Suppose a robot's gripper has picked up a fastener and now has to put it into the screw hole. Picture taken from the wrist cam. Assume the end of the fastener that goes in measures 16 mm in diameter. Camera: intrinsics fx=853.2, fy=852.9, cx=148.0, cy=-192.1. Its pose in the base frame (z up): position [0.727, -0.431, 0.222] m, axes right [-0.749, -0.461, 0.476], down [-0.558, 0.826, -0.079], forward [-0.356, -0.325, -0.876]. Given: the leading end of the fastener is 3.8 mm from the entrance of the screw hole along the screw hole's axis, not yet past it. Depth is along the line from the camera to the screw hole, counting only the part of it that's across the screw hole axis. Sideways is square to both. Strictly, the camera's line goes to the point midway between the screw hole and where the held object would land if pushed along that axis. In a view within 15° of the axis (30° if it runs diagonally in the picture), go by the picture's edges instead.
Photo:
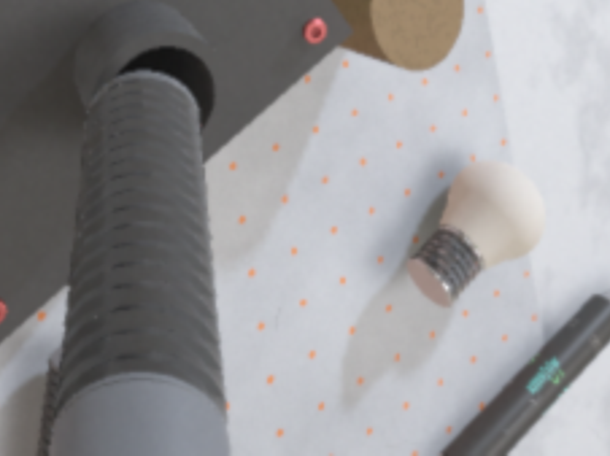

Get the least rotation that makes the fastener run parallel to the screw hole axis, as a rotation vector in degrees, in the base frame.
[17, -6, 0]
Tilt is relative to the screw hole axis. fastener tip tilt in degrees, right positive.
18.0
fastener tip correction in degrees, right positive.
-18.0
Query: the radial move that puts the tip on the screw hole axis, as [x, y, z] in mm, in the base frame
[-2.7, -2.4, 0.9]
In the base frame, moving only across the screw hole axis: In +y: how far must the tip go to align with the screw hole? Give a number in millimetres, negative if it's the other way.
-2.4
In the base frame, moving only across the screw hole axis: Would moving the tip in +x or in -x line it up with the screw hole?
-x
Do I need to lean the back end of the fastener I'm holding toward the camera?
Yes.
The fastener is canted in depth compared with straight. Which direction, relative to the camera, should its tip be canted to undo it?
Away from the camera
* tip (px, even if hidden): [143, 118]
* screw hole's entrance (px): [161, 100]
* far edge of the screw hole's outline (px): [187, 144]
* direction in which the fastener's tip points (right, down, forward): [0.00, -0.28, 0.96]
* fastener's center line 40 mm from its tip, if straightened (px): [253, 313]
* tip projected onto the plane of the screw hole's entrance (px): [136, 106]
